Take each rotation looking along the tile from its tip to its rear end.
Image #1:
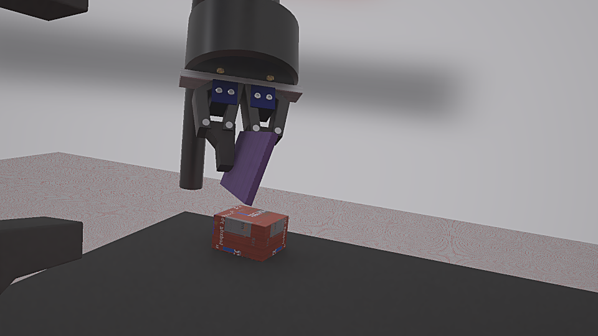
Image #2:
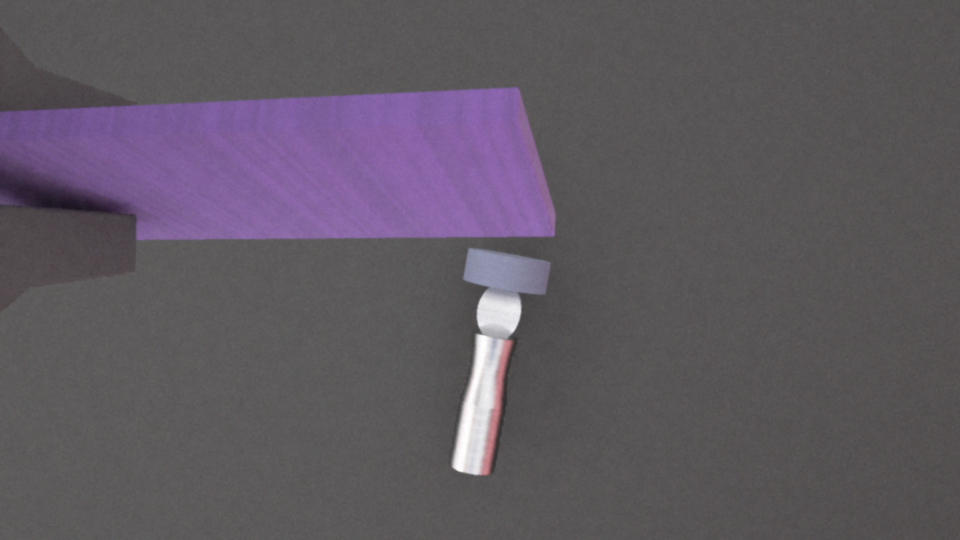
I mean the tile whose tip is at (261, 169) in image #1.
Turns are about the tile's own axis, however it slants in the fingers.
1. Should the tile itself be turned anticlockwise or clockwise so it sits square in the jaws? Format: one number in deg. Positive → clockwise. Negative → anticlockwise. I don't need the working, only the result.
-15
